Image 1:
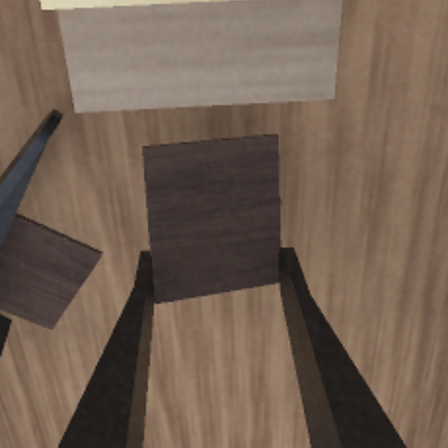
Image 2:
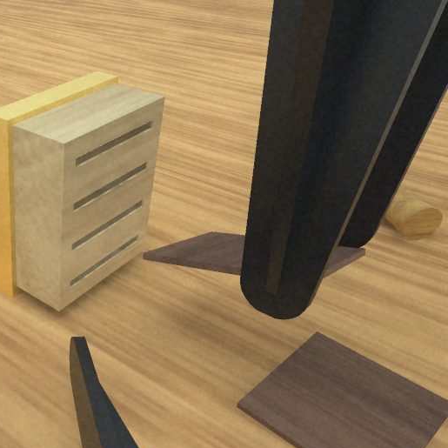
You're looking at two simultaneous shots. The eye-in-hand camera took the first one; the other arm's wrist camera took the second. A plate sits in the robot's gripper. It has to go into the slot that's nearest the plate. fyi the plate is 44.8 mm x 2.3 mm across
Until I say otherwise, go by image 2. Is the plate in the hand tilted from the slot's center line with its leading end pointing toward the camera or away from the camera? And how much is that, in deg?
away, 10 degrees

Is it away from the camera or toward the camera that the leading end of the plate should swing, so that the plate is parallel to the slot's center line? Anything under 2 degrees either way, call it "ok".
toward

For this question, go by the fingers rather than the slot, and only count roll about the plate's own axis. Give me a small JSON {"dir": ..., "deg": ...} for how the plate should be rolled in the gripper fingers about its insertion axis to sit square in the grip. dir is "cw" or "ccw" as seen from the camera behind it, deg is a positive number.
{"dir": "ccw", "deg": 15}

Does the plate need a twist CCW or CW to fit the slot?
It needs a 14° twist CCW.

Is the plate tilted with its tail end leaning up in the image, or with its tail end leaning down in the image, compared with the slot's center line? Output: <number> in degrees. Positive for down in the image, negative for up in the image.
-14

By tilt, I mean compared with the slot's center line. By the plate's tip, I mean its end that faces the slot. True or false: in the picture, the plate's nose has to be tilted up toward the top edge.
True
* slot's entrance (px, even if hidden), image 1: (199, 49)
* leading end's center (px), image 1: (212, 140)
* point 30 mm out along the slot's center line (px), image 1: (203, 140)
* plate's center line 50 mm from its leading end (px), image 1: (219, 286)
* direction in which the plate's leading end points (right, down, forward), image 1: [-0.05, -0.98, -0.20]
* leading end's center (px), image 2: (179, 244)
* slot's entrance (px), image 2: (109, 224)
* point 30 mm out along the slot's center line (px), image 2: (177, 254)
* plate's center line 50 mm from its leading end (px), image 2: (331, 264)
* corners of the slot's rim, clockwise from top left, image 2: (72, 245), (142, 200), (142, 206), (72, 251)
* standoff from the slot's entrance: 28.8 mm
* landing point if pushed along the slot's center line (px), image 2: (113, 216)
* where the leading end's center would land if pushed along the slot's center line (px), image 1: (208, 51)

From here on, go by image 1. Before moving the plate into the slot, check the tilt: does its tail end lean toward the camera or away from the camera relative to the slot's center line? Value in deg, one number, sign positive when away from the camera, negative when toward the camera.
-17
